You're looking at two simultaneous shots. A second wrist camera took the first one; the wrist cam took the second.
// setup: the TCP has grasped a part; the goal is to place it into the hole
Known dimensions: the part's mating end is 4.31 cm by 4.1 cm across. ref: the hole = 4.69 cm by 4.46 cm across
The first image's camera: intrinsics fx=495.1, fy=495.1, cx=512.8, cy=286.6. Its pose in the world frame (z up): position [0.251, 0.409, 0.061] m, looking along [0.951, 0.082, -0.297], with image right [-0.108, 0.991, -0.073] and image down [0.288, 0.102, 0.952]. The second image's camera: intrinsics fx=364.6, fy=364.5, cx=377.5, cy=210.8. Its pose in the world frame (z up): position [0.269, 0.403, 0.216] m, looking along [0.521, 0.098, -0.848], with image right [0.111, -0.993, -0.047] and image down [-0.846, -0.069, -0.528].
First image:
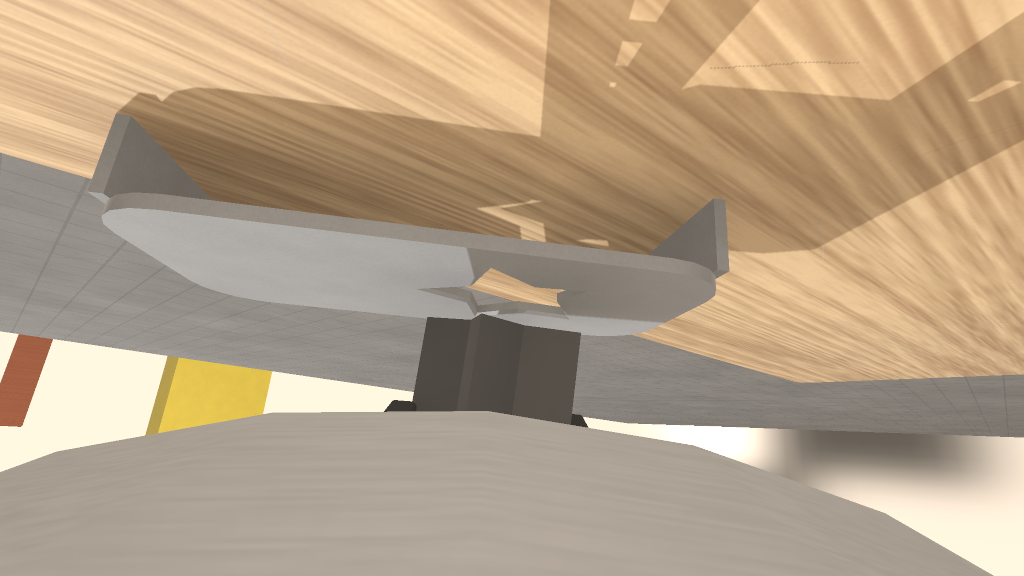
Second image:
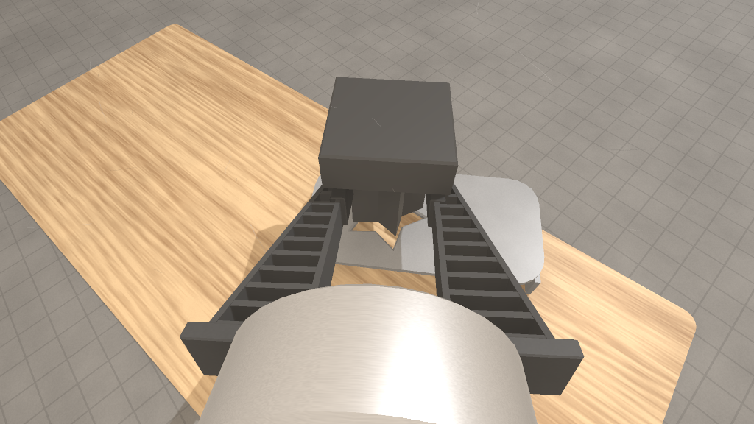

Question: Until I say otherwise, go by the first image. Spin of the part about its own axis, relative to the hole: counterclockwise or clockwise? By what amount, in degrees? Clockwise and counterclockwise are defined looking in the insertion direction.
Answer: counterclockwise, 5 degrees

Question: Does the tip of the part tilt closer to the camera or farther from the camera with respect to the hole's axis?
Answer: closer

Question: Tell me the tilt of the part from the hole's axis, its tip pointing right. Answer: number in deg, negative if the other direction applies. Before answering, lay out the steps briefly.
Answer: Tip at (507, 328)
20 mm back along its center line: (497, 401)
If it were straight, that would be at (502, 401)
The difference has a component of 4.8 px left
At about 3.71 px/mm, that's 4.8 / 3.71 = 1.3 mm
Its tail end leans asin(1.3 / 20) = 4° that way, so its tip points right
Final answer: 4

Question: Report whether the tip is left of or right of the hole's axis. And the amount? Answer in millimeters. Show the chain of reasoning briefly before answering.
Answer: Tip at (507, 328), hole at (510, 299)
Gap along the axis ≈ 8.5 mm
Pushed straight in, it lands at (510, 299)
Its miss has a component of 0.0 px right
Scale that way ≈ 3.51 px/mm
Offset = 0.0 / 3.51 = 0.0 mm
Final answer: 0.0 mm
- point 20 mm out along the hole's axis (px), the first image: (504, 369)
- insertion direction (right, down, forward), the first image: [0.07, -0.95, 0.30]
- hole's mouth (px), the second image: (385, 213)
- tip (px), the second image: (385, 205)
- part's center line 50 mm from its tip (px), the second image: (388, 143)
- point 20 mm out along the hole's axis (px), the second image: (384, 195)
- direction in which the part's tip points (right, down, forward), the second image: [-0.02, 0.60, 0.80]
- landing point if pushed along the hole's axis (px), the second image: (385, 213)
